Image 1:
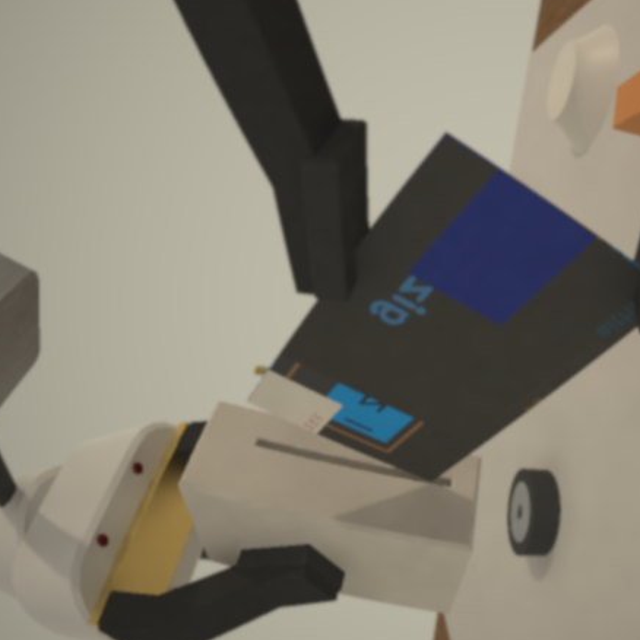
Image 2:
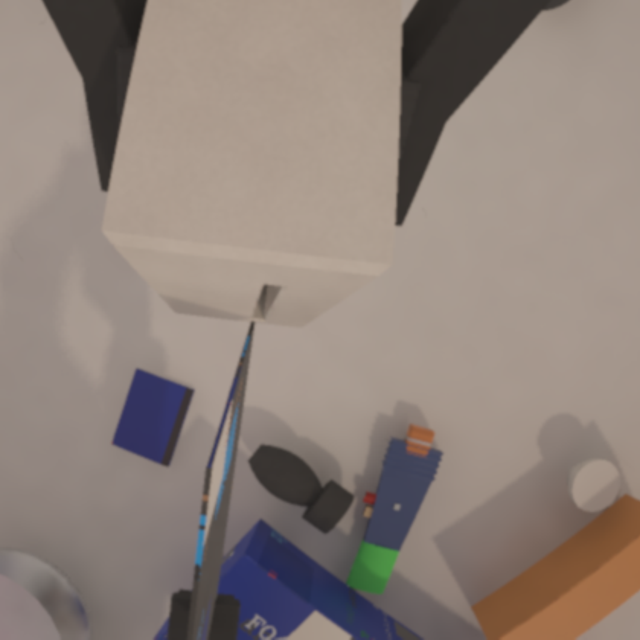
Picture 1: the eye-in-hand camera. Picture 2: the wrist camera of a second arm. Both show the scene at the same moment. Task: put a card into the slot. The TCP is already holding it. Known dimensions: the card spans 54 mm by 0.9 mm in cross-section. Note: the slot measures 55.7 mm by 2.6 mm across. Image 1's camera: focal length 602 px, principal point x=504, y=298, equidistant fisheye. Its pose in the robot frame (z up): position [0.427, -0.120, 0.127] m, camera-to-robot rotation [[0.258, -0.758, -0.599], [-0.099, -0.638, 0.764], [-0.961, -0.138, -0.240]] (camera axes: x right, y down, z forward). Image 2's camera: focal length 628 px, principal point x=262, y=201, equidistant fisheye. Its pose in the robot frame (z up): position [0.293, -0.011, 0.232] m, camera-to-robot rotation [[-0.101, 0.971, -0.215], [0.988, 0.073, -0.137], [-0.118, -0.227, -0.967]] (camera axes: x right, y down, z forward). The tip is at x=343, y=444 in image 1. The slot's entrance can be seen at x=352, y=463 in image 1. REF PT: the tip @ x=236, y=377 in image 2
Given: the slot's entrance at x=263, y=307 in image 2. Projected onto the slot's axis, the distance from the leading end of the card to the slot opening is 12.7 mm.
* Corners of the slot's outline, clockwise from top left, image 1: x=258, y=437, x=452, y=478, x=451, y=486, x=255, y=444
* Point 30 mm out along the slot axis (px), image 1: x=354, y=392
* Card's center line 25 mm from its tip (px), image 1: x=391, y=397
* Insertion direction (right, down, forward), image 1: [-0.20, 0.76, 0.61]
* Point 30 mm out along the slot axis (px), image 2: x=244, y=477
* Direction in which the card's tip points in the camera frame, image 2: [0.13, -0.97, -0.19]
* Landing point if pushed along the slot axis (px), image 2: x=244, y=304
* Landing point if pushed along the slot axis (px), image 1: x=343, y=471
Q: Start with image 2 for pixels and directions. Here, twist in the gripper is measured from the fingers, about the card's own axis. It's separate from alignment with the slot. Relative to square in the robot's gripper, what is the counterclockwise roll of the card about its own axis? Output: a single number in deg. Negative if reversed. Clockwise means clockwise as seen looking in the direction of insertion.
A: 4.5
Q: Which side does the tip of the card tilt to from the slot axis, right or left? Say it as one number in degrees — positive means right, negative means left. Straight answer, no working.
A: 1.3
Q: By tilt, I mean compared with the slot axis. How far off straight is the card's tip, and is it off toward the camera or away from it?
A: 26.7°, toward the camera
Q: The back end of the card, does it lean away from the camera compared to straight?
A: Yes
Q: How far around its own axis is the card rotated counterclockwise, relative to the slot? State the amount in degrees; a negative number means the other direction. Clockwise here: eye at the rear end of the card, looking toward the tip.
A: 4.8
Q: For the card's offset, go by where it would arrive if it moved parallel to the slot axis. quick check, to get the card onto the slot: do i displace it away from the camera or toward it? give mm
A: away from the camera, 1.9 mm
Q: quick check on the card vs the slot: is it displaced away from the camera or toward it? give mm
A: toward the camera, 1.9 mm
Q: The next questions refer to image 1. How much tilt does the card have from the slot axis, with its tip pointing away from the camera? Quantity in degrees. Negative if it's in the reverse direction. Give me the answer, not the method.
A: 7.0
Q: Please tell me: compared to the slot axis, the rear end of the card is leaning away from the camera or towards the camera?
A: Towards
